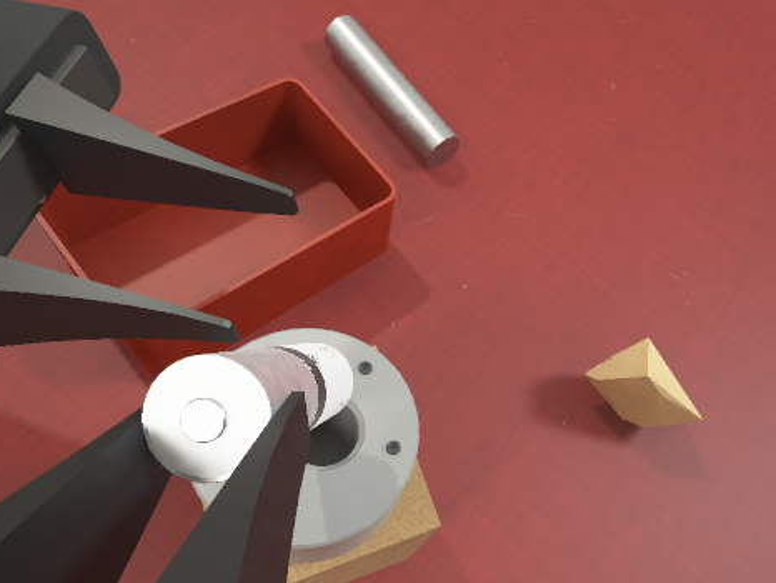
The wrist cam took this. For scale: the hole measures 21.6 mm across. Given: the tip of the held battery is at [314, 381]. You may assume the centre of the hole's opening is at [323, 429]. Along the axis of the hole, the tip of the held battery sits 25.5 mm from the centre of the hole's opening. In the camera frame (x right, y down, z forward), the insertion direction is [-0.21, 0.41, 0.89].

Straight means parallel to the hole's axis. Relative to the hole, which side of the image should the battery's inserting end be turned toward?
Left
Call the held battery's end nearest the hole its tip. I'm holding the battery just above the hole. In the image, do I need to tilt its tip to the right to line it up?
No
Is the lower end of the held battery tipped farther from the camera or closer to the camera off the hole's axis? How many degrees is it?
25° farther
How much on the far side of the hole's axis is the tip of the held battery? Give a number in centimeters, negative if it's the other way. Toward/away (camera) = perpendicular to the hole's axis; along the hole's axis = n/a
+0.60
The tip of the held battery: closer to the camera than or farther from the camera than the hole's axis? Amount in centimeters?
0.60 cm farther
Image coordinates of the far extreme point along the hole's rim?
[322, 396]
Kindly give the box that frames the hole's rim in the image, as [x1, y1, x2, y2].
[286, 396, 359, 464]
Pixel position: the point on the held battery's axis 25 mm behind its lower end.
[287, 390]
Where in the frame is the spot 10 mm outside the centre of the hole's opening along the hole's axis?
[323, 419]
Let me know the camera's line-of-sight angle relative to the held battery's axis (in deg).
15
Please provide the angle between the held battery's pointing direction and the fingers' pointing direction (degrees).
26
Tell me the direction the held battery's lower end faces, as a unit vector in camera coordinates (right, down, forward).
[0.00, -0.03, 1.00]
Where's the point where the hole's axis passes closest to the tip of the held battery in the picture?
[322, 402]
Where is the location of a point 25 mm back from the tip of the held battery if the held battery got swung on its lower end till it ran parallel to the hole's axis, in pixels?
[312, 343]
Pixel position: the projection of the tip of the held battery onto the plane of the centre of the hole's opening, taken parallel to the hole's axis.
[316, 411]
